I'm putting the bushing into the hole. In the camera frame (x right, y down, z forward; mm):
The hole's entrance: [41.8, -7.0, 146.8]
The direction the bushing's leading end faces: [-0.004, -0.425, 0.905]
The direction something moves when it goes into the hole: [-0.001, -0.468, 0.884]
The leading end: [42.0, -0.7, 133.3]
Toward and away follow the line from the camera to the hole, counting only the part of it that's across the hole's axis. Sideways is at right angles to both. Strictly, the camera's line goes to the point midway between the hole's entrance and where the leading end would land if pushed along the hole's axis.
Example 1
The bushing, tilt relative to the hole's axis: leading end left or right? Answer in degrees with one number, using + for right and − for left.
-2
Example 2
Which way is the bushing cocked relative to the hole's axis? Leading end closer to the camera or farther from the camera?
Farther
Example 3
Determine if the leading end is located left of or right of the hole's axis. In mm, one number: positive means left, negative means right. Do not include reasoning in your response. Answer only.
-0.6
